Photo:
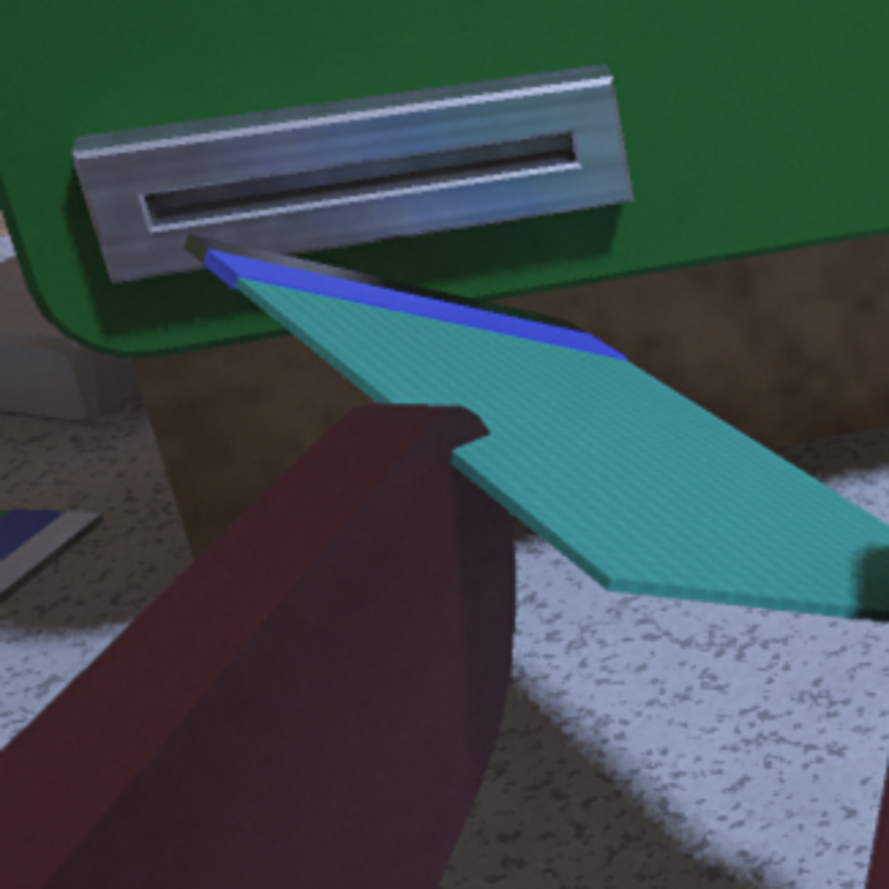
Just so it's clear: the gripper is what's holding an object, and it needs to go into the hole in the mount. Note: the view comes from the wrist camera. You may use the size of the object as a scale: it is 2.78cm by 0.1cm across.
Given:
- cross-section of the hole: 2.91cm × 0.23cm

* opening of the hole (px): (367, 179)
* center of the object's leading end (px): (388, 286)
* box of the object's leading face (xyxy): [187, 234, 562, 331]
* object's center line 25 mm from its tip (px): (544, 395)
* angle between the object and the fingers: 40°
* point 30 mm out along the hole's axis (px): (370, 336)
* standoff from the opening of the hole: 5.4 mm
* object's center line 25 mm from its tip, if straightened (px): (395, 434)
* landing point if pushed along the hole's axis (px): (387, 260)

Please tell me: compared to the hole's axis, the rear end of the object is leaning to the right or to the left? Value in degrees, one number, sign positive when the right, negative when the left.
20

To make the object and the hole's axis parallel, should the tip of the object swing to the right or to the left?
right

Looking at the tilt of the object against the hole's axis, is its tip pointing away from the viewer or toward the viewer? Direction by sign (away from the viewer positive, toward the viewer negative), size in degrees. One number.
4

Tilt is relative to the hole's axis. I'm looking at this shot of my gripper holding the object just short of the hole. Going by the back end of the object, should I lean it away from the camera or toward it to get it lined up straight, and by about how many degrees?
Away from the camera, 4°

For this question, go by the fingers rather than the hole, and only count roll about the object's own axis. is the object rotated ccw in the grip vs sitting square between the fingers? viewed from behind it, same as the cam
no

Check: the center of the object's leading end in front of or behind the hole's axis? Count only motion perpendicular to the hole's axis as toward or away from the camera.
behind

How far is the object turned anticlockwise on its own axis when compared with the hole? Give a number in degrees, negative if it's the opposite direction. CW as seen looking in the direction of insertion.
-30

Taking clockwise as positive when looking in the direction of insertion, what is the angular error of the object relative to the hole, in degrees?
30°

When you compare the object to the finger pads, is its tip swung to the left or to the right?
left
